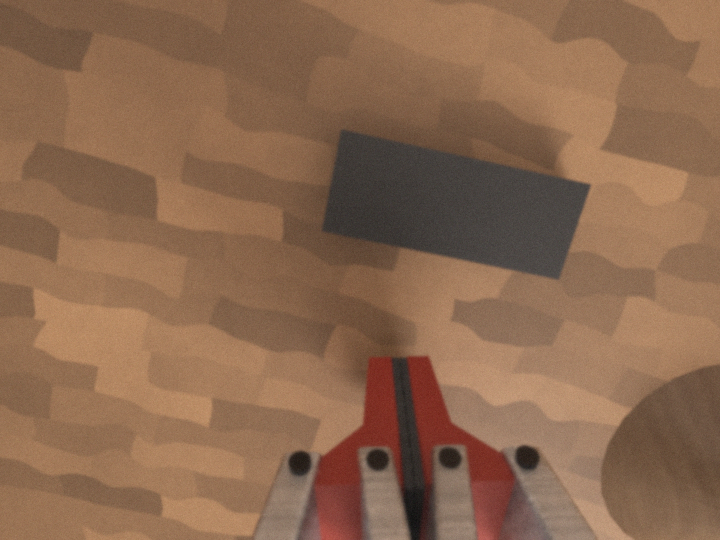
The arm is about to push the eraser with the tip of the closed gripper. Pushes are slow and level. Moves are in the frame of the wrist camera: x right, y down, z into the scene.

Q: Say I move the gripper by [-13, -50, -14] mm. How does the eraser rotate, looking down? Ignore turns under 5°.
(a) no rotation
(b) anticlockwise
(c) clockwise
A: c

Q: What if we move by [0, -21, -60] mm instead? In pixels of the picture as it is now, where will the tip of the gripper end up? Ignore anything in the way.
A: [433, 343]
